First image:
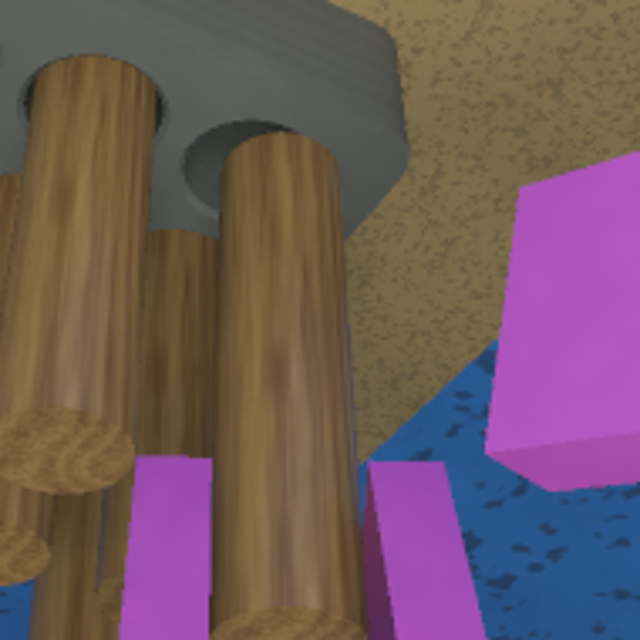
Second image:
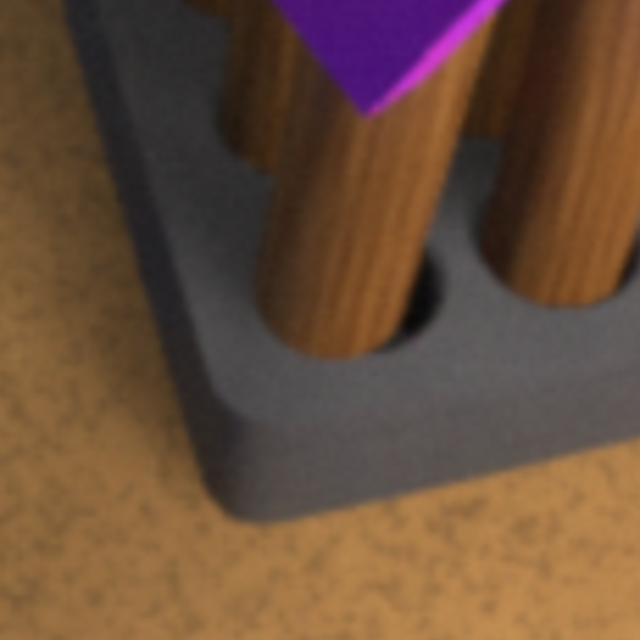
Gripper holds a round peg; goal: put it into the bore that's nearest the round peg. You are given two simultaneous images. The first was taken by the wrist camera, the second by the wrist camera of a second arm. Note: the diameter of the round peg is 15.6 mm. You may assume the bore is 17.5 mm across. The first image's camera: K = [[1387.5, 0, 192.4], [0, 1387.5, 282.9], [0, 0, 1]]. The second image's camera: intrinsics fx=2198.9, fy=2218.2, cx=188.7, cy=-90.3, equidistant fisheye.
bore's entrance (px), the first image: (250, 175)
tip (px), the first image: (280, 178)
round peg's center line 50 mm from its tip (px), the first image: (285, 492)
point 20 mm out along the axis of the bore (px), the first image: (251, 290)
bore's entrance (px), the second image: (354, 275)
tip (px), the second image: (328, 293)
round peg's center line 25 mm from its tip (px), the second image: (364, 149)
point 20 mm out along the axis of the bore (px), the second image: (375, 156)
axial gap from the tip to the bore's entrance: 1 mm
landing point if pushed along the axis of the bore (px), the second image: (327, 296)
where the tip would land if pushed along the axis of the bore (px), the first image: (280, 175)
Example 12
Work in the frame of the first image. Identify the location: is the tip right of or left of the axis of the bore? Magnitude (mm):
right, 4 mm
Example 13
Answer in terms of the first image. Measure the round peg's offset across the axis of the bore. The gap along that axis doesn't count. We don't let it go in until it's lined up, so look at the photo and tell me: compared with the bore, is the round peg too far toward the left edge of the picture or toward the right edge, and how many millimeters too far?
Toward the right edge, 4 mm
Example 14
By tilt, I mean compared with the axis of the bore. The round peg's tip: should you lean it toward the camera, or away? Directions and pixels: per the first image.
toward
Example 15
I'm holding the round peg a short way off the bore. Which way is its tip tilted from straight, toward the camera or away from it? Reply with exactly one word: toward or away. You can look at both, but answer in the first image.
away
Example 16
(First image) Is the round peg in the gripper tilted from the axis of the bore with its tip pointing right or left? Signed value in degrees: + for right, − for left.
0
